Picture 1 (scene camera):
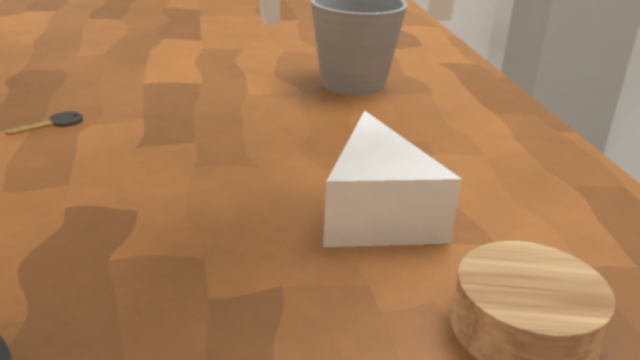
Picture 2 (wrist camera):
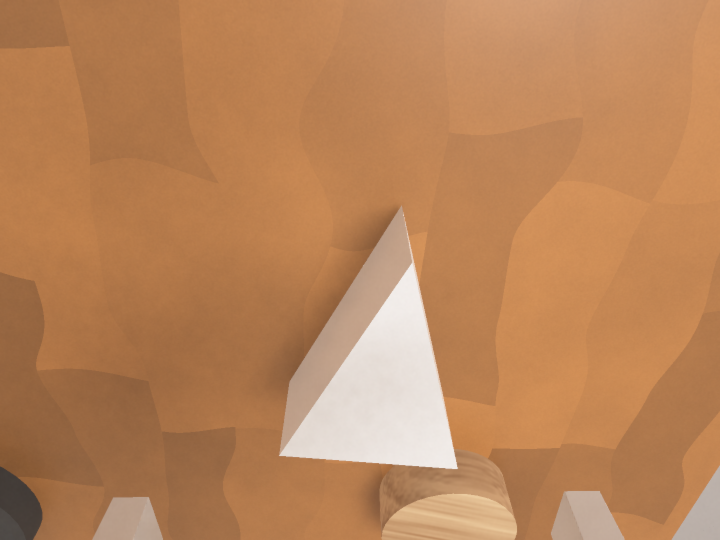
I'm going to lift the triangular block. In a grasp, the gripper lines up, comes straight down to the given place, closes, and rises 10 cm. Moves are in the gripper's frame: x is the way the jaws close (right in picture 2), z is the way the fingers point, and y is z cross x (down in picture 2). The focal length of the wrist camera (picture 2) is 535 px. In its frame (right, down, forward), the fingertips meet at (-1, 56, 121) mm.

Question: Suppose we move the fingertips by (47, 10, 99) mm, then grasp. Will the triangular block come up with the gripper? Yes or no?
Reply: No

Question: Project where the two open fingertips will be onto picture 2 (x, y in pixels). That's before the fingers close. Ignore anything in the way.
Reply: (358, 299) and (588, 297)

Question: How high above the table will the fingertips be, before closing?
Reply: 10 mm
